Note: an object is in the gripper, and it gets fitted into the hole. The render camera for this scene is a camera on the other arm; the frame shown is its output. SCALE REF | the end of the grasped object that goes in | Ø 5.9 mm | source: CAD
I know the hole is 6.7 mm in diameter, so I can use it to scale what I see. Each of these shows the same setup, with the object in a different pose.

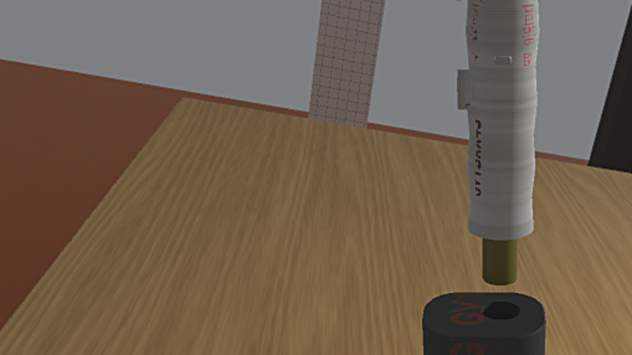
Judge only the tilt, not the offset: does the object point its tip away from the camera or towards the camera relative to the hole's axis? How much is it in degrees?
0°
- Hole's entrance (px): [500, 310]
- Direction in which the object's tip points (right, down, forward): [0.00, 0.88, 0.47]

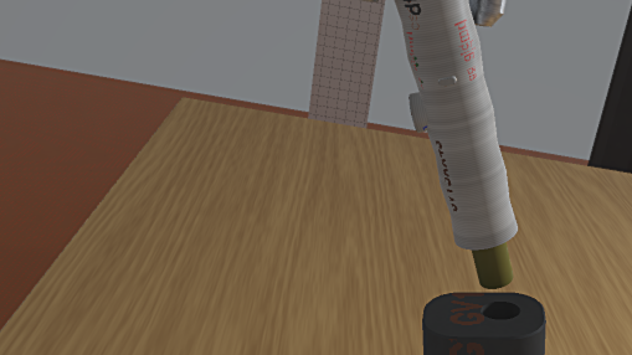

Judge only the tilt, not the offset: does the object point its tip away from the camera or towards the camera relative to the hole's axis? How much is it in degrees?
Away, 5°
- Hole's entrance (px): [500, 310]
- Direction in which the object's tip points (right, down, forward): [0.20, 0.82, 0.53]

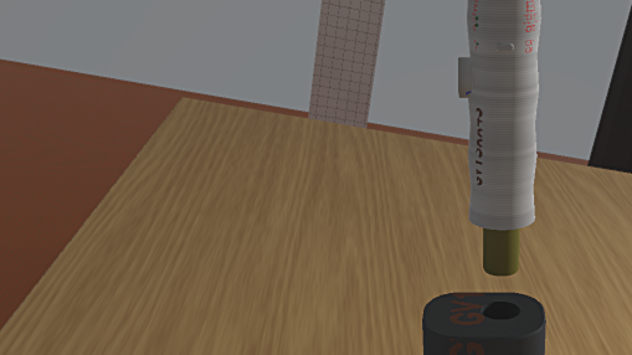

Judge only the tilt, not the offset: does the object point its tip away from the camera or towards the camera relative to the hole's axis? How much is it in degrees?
0°
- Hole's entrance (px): [500, 310]
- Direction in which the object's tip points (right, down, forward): [0.00, 0.88, 0.47]

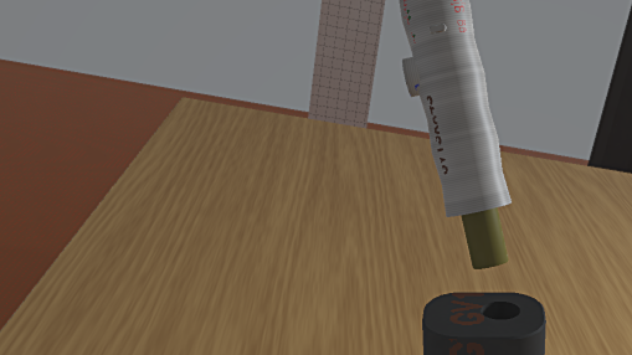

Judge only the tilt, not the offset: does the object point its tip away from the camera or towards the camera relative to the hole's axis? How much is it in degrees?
Towards, 17°
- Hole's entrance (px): [500, 310]
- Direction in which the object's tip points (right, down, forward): [0.21, 0.96, 0.19]

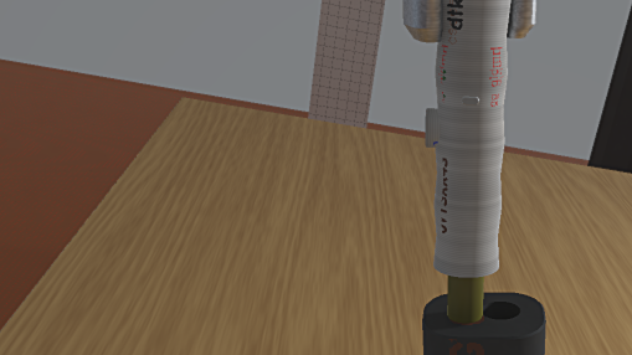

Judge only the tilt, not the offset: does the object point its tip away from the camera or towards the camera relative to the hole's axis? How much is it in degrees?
Towards, 3°
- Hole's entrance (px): [500, 310]
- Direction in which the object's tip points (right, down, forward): [-0.03, 0.91, 0.42]

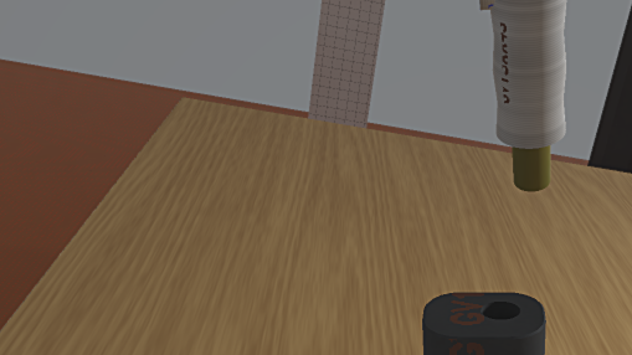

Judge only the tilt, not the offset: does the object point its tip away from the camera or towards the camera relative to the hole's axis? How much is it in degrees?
Away, 13°
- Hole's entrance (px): [500, 310]
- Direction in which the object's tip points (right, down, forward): [0.06, 0.75, 0.66]

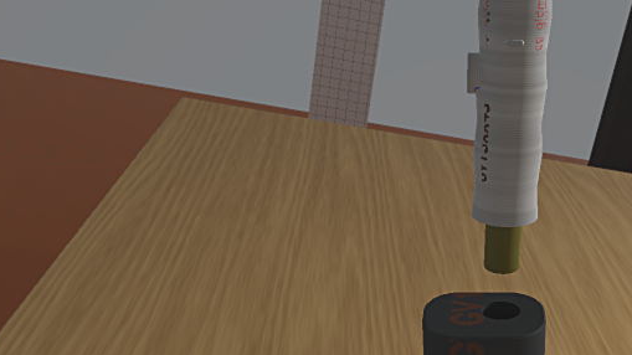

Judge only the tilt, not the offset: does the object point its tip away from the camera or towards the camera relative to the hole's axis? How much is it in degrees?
Towards, 1°
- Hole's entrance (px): [500, 310]
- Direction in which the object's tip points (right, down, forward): [-0.04, 0.89, 0.45]

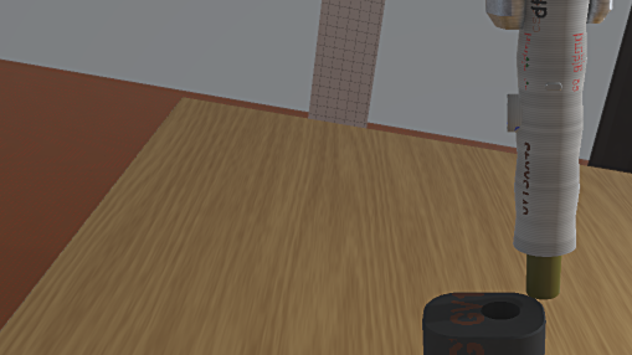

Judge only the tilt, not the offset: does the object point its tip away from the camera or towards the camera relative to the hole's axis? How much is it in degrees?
0°
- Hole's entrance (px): [500, 310]
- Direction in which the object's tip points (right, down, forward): [0.00, 0.88, 0.47]
